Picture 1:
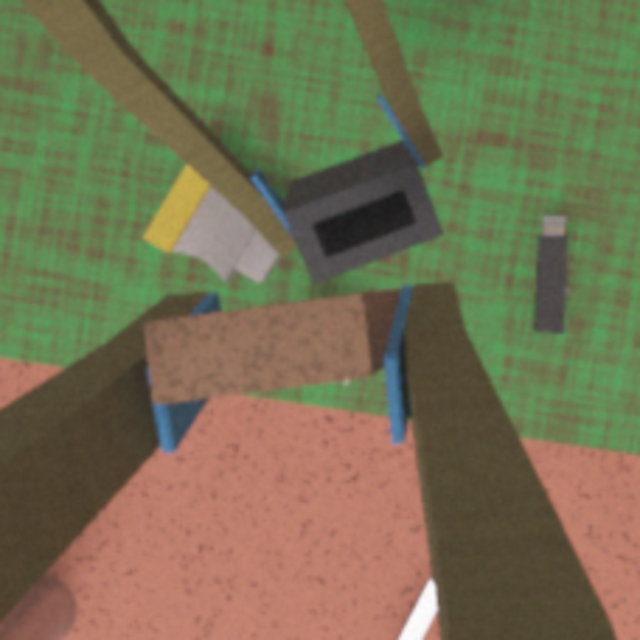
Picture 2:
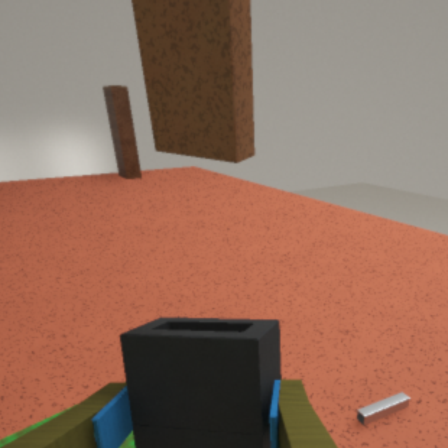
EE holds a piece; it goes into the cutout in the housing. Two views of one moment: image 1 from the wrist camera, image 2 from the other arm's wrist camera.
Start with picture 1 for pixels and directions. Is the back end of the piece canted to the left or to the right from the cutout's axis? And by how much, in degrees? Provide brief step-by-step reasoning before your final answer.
Tip at (388, 311)
50 mm back along its center line: (336, 326)
If it were straight, that would be at (408, 407)
The difference has a component of 67.2 px to the left
At about 5.96 px/mm, that's 67.2 / 5.96 = 11.3 mm
Its back end leans asin(11.3 / 50) = 13° that way, so its tip points to the right
Answer: Left, 13 deg
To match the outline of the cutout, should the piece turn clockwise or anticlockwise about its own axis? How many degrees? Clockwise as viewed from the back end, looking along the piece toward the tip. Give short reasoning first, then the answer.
Across its tip, its midline runs from (386, 289) to (391, 332)
Matched to the cutout, that would run from (381, 290) to (396, 331)
So it's rolled about 13° clockwise
Answer: Anticlockwise, 13 deg
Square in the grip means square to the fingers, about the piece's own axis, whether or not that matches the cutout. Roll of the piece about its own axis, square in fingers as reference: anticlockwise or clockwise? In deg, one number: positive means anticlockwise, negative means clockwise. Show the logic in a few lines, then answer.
Across its tip, its midline runs from (386, 289) to (391, 332)
Square in the fingers, that would run from (388, 289) to (389, 332)
So it's rolled about 5° anticlockwise
Answer: 5
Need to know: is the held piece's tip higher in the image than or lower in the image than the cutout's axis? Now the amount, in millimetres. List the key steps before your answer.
Tip at (388, 311), cutout at (365, 223)
Gap along the axis ≈ 47.2 mm
Pushed straight in, it lands at (377, 255)
Its miss has a component of 32.7 px toward the bottom of the picture
Scale that way ≈ 3.44 px/mm
Offset = 32.7 / 3.44 = 9.5 mm
Answer: Lower, 9.5 mm
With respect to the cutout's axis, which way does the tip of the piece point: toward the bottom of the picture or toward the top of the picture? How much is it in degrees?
Down, 17 deg
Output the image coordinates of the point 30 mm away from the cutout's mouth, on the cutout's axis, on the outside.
(369, 252)
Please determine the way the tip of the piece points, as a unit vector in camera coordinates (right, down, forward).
[0.05, 0.04, 1.00]
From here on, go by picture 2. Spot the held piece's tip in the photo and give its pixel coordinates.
(204, 153)
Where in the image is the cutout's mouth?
(203, 326)
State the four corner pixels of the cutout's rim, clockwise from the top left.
(150, 329), (168, 321), (254, 323), (243, 332)
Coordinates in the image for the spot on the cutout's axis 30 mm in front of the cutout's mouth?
(194, 217)
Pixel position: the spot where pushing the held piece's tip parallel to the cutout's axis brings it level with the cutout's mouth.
(216, 318)
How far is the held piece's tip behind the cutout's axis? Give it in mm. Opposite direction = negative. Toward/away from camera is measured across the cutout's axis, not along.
9.2
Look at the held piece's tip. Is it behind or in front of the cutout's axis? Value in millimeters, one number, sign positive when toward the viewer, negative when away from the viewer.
-9.2
